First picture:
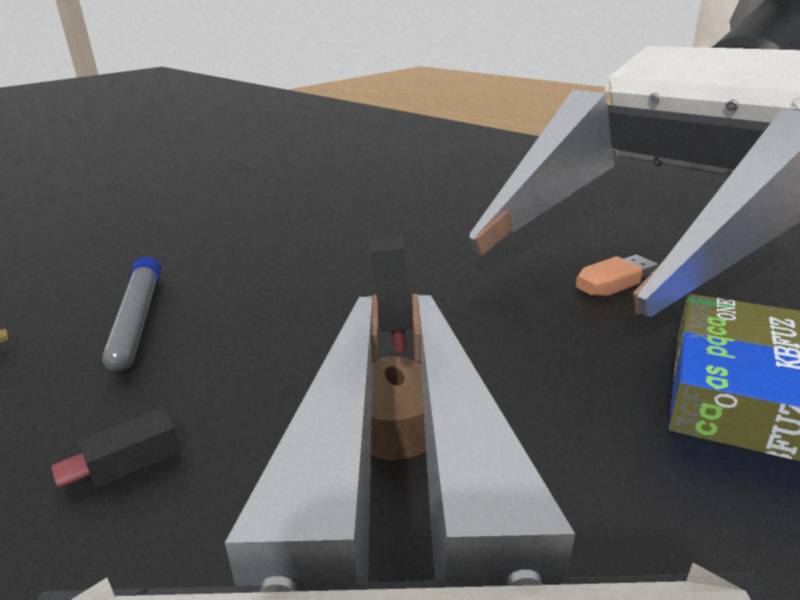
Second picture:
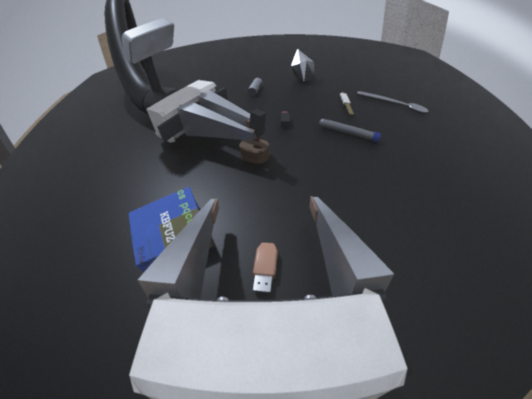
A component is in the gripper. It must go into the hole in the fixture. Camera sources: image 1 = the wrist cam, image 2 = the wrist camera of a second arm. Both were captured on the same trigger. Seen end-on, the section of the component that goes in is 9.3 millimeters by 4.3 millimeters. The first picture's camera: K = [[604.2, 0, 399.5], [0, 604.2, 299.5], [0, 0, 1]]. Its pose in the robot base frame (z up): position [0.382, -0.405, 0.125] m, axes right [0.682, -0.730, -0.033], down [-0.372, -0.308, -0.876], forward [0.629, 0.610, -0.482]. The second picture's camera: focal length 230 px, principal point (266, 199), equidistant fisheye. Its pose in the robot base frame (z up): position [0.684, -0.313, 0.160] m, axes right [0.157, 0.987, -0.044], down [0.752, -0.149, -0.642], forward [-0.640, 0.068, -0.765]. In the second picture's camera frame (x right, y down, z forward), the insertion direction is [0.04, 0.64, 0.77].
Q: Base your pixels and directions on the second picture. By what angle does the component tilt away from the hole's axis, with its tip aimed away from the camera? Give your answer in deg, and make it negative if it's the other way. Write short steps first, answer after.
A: If it were straight, the component would be seen about 55° from end-on
It's seen about 55° from end-on
Its back end leans 55 - 55 = 0°
=> 0
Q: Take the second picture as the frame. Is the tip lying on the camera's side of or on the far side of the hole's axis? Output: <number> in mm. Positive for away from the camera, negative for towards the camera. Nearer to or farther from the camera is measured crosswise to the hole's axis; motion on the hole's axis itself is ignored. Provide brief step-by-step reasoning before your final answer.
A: The second picture: tip at (255, 140), hole at (257, 147)
The first picture: tip at (400, 346), hole at (394, 375)
Let g be the gap along the axis, d the offset away from the second picture's camera, and s the offset to the right in the second picture
s ≈ -1.3 mm
In the second picture it looks 7.2 mm out along the axis: 0.8 g + 0.6 d = 7.2
In the first picture it looks 8.5 mm out along the axis: 0.81 g - 0.38 d + 0.45 s = 8.5
Solving: g = 10.4 mm, d = -1.8 mm
=> -1.8
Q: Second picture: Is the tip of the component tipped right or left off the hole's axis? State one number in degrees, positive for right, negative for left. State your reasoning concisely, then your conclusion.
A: Tip at (255, 140)
30 mm back along its center line: (258, 114)
If it were straight, that would be at (253, 114)
The difference has a component of 4.5 px right
At about 1.07 px/mm, that's 4.5 / 1.07 = 4.2 mm
Its back end leans asin(4.2 / 30) = 8° that way, so its tip points left
=> -8
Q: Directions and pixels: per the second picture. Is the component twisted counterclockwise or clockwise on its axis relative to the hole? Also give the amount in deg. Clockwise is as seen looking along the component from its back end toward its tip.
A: 13° clockwise
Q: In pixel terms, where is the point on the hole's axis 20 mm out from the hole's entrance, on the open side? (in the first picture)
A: (391, 319)
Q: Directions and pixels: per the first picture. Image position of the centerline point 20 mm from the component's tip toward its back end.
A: (392, 284)
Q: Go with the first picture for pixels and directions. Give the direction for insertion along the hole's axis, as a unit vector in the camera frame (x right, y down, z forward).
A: [0.03, 0.88, 0.48]
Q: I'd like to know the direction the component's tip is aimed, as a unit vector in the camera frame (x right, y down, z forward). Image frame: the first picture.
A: [0.12, 0.92, 0.38]
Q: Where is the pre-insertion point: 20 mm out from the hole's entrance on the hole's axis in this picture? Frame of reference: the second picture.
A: (256, 131)
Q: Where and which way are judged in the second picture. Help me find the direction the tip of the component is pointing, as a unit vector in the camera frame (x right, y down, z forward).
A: [-0.10, 0.64, 0.76]
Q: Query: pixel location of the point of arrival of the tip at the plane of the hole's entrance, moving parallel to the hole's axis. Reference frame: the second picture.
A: (256, 148)
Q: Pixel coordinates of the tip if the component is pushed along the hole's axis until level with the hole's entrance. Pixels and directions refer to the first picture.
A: (401, 374)
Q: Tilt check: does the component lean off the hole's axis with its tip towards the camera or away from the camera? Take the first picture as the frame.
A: towards
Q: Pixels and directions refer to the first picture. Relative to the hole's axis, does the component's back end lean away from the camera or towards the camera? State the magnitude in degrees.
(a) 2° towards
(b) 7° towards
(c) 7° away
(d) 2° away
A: c
